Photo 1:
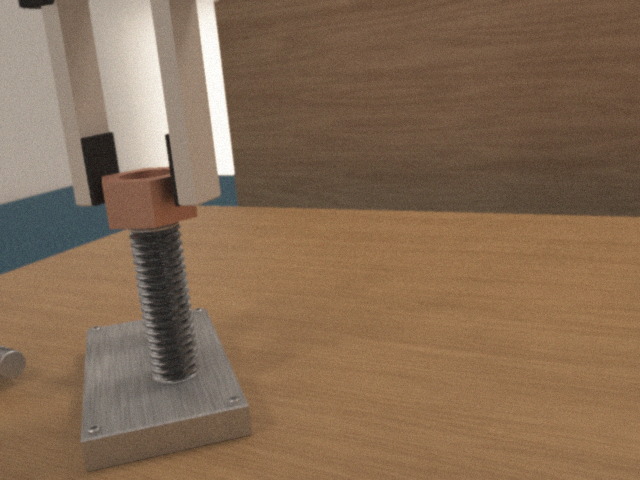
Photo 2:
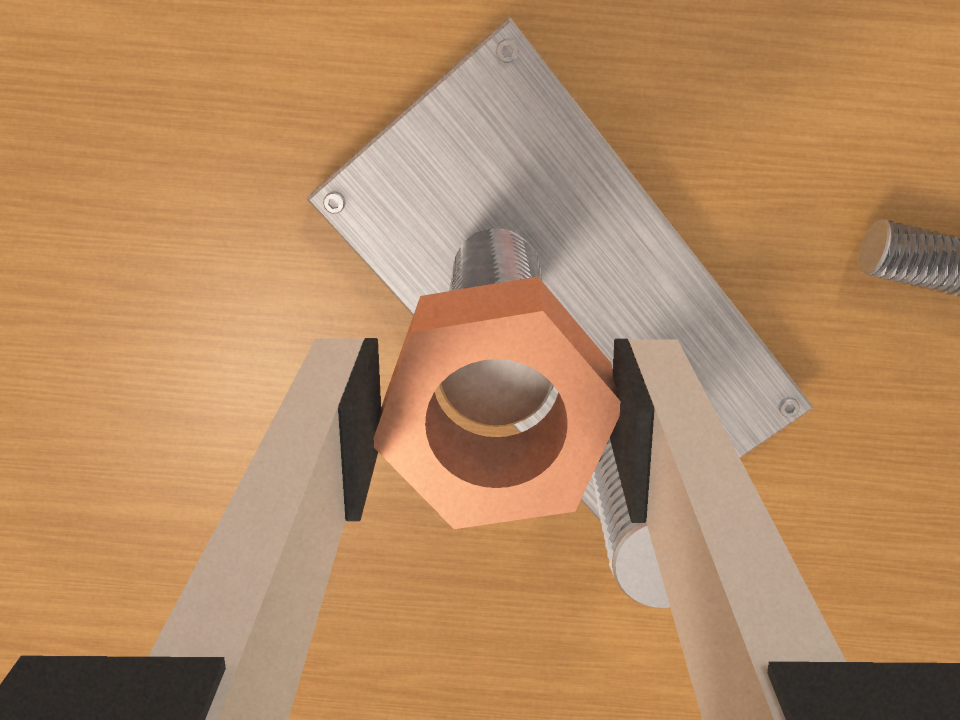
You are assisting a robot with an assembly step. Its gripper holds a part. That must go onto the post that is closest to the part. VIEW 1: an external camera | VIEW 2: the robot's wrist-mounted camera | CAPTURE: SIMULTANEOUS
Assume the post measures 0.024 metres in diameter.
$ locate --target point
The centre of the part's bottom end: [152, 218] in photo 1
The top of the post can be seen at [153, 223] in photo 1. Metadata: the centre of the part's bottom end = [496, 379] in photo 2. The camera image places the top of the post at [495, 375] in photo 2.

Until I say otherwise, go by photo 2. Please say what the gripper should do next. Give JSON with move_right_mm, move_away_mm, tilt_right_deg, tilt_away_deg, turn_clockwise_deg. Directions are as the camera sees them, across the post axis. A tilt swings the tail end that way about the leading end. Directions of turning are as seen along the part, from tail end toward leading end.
{"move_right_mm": -0.1, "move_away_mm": 0.0, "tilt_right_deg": 0, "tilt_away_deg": 0, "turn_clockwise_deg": 0}
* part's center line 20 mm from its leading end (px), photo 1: [146, 175]
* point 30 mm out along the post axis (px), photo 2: [495, 444]
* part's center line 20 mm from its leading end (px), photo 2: [496, 424]
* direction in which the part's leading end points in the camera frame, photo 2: [0.02, -0.37, 0.93]
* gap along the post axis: 2.3 mm
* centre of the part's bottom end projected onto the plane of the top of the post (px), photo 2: [496, 375]
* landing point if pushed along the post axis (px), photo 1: [153, 223]
